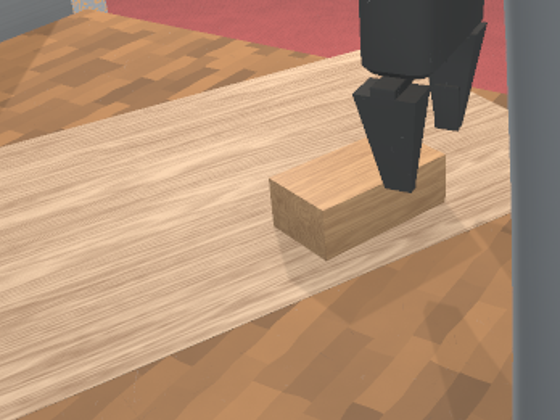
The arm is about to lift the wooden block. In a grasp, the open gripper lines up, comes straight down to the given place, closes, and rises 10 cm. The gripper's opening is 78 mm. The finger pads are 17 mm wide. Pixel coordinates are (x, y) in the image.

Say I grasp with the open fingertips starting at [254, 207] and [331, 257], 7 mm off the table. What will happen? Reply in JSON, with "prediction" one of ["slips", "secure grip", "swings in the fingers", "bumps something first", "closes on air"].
{"prediction": "secure grip"}
